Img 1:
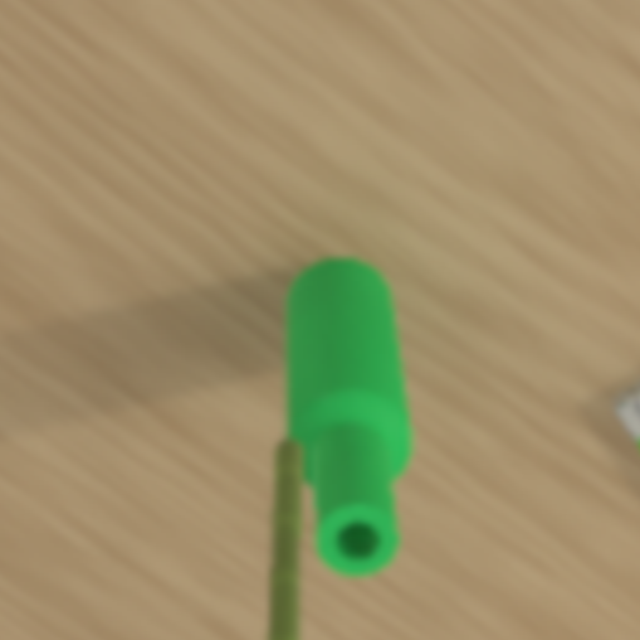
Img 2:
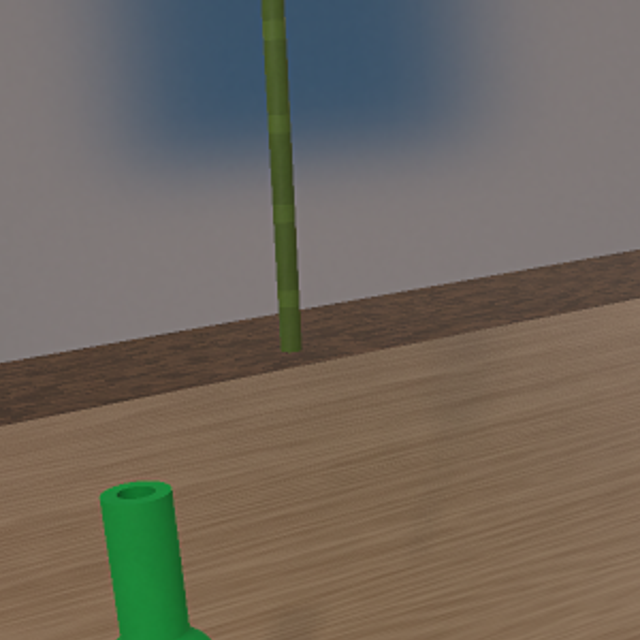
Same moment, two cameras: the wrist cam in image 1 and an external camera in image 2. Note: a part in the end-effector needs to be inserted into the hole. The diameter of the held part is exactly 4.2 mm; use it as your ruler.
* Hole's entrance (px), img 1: (357, 541)
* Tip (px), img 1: (288, 450)
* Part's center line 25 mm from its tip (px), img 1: (286, 528)
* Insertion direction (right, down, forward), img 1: [0.00, -0.53, 0.85]
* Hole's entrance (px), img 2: (135, 492)
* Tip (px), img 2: (291, 350)
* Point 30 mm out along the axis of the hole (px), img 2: (115, 347)
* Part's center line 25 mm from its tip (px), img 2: (284, 219)
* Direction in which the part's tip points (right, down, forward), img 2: [0.05, 0.94, 0.34]
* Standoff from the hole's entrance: 27 mm
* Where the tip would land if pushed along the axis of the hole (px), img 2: (303, 480)
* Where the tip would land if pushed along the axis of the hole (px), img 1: (287, 374)

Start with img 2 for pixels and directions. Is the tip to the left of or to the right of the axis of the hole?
Right

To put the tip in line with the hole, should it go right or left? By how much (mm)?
Left, 34 mm

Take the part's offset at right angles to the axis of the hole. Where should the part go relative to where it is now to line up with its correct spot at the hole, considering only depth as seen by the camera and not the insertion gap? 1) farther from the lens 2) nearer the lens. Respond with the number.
1

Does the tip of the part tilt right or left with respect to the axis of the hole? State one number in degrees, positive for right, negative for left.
-2

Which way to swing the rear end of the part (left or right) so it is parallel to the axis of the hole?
Left
